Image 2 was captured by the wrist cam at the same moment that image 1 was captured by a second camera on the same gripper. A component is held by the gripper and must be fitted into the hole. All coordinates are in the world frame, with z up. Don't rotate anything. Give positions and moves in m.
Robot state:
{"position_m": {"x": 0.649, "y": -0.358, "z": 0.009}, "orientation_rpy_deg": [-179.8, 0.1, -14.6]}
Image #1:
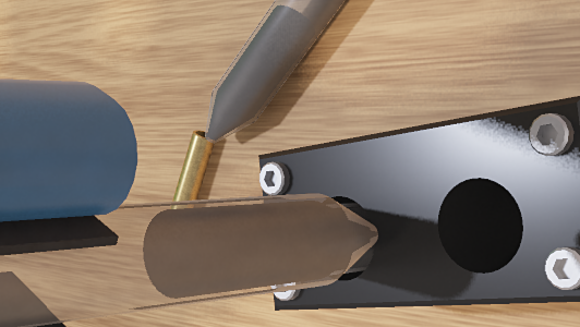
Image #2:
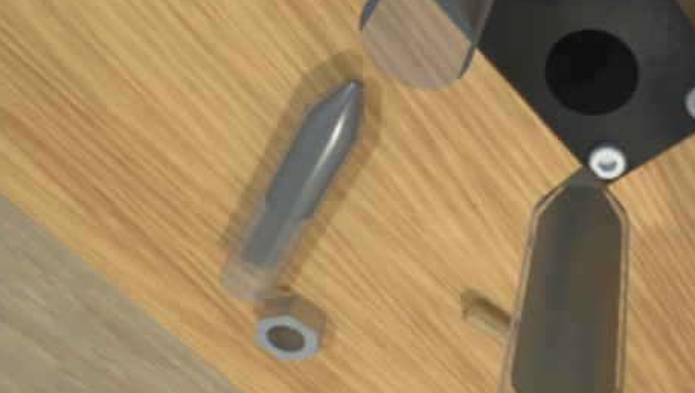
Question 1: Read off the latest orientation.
[-179.8, 0.1, -14.6]

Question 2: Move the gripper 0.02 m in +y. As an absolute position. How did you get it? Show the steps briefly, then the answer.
Now at {"x": 0.649, "y": -0.358, "z": 0.009}
Move by {"x": 0.000, "y": 0.020, "z": 0.000}
x: 0.649 + 0.000 = 0.649
y: -0.358 + 0.020 = -0.338
z: 0.009 + 0.000 = 0.009
So: {"x": 0.649, "y": -0.338, "z": 0.009}
